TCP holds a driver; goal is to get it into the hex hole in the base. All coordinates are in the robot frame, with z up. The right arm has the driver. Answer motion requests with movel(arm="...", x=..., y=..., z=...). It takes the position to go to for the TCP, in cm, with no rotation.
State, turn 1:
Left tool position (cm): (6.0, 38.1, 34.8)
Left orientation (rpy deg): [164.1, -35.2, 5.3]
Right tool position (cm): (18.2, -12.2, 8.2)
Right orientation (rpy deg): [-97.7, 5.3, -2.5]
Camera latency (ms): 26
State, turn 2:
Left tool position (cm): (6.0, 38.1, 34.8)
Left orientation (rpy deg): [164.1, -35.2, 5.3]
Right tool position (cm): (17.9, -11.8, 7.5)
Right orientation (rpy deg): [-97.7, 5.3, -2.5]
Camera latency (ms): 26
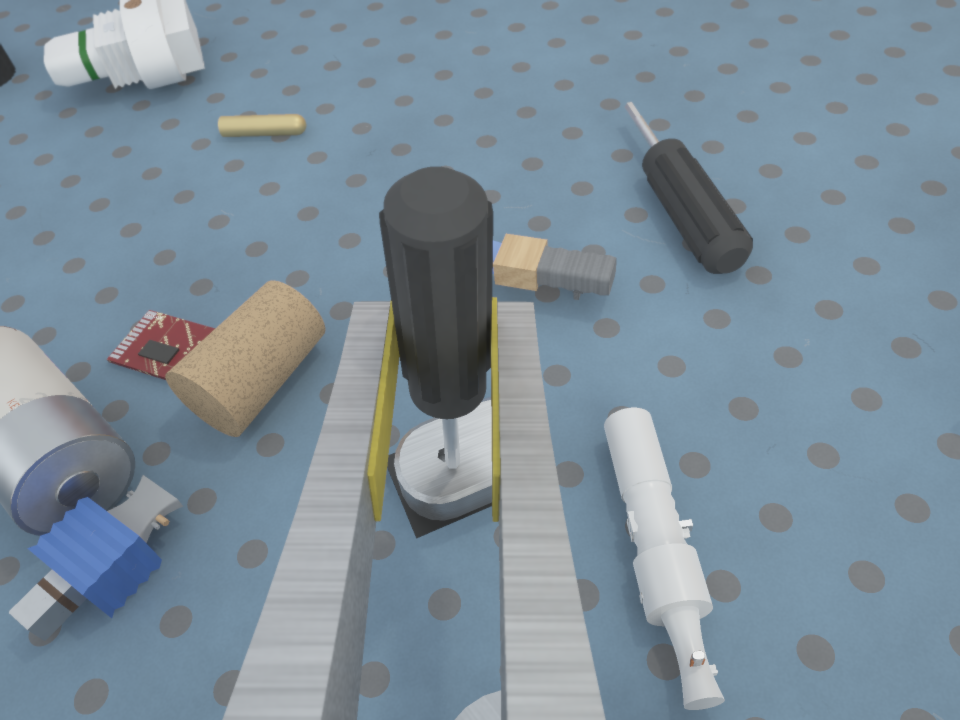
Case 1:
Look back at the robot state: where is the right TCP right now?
(17.9, -11.8, 7.5)
